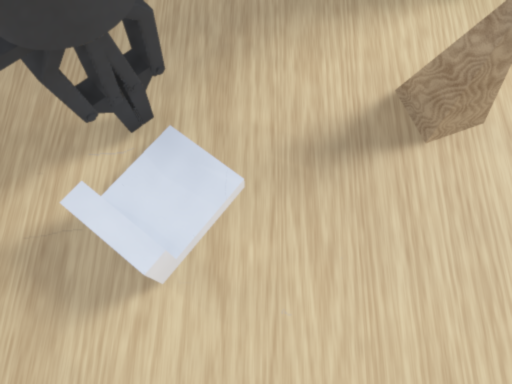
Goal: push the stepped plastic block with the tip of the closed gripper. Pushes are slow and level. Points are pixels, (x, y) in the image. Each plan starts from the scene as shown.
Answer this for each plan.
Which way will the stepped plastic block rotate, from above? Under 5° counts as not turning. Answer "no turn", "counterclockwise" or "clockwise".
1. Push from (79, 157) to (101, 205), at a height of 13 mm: counterclockwise
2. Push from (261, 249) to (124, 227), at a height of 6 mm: clockwise
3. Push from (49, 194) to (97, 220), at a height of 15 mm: counterclockwise
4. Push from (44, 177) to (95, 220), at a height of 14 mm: counterclockwise
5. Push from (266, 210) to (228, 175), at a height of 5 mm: counterclockwise
